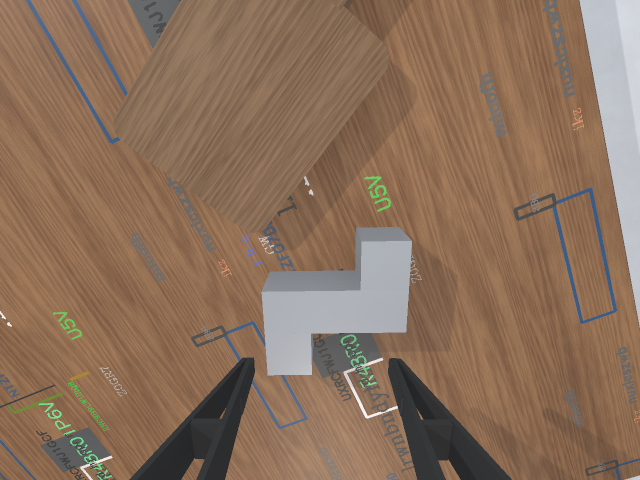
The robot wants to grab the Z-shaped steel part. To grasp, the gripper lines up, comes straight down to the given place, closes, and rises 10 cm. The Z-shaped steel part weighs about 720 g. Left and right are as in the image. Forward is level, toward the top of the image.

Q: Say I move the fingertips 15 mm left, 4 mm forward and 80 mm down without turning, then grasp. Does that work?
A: No.

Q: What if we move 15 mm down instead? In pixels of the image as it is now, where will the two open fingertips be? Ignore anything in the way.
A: (262, 338) and (380, 338)

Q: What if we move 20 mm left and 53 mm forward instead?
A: (170, 202) and (326, 202)

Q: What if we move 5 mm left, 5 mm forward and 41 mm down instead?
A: (260, 294) and (358, 295)
